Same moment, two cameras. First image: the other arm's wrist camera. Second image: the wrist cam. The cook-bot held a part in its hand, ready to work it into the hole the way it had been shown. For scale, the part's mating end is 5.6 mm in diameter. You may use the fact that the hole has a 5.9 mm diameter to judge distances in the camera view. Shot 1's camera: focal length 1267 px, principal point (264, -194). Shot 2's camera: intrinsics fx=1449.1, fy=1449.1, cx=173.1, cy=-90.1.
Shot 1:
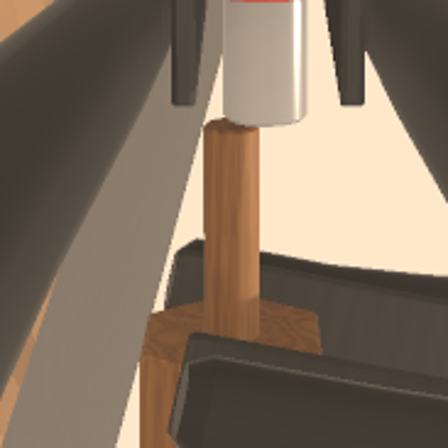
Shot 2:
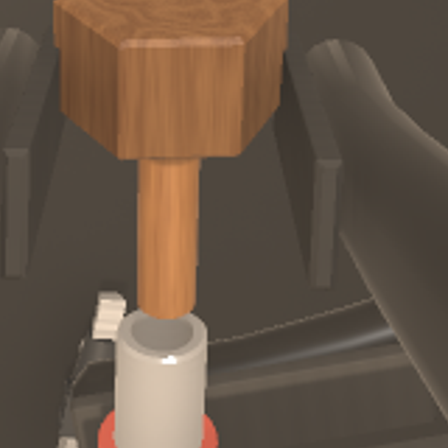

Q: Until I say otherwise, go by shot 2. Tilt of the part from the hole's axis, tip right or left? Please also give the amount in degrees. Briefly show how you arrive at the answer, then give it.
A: Tip at (166, 302)
30 mm back along its center line: (171, 20)
If it were straight, that would be at (177, 19)
The difference has a component of 5.9 px left
At about 11.43 px/mm, that's 5.9 / 11.43 = 0.5 mm
Its back end leans asin(0.5 / 30) = 1° that way, so its tip points right
So: right, 1 degree

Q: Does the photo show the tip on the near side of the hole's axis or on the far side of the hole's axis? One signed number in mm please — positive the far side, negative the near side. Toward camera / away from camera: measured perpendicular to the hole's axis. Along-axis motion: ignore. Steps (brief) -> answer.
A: Shot 2: tip at (166, 302), hole at (162, 330)
Shot 1: tip at (231, 124), hole at (264, 116)
Let g be the gap along the axis, d the offset away from shot 2's camera, and s the offset to the right in shot 2
s ≈ 0.3 mm
In shot 2 it looks 2.6 mm out along the axis: 0.79 g + 0.62 d = 2.6
In shot 1 it looks -3.4 mm across the axis (right is positive): -0.99 d + 0.12 s = -3.4
Solving: g = 0.6 mm, d = 3.5 mm
So: 3.5
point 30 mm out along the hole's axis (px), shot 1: (264, 412)
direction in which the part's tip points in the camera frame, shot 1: [0.00, -1.00, -0.03]
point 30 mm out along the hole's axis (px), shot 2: (173, 43)
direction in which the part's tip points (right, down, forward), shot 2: [-0.02, 0.93, 0.38]
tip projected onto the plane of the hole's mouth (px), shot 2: (165, 307)
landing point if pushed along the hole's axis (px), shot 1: (231, 118)
